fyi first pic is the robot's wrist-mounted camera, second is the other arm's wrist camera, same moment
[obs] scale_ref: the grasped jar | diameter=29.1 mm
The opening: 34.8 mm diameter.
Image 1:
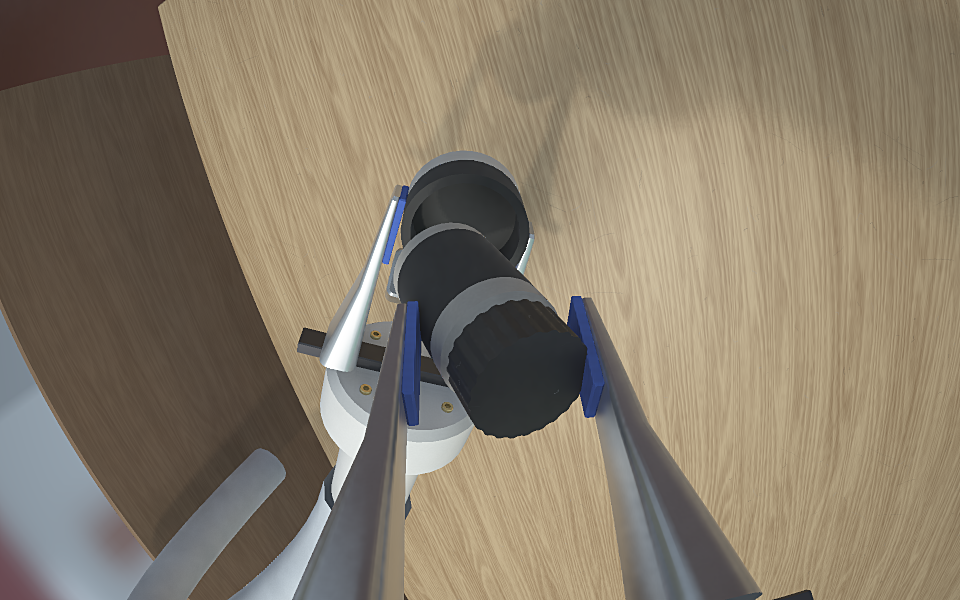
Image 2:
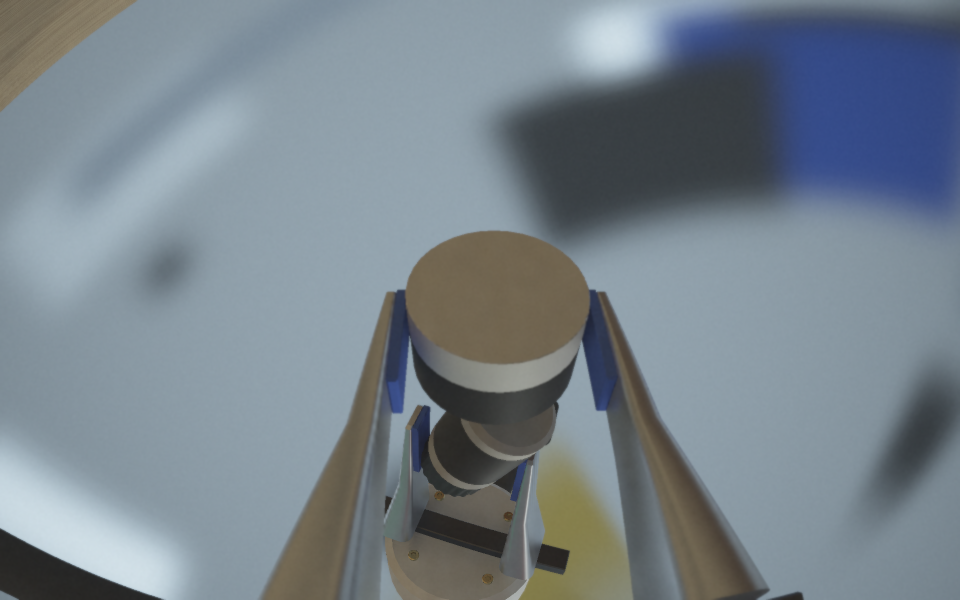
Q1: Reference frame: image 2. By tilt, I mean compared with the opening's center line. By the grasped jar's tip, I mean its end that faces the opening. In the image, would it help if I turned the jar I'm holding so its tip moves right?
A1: No
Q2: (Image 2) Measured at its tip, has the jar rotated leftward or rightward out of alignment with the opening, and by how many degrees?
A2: Rightward, 19.7°
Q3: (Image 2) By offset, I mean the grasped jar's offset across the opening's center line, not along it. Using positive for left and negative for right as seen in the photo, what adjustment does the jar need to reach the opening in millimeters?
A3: +7.0 mm
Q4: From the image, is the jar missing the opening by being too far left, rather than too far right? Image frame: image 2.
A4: No
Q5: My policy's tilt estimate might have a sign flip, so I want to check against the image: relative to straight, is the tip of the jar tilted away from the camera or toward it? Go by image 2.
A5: The tip is tilted toward the camera.
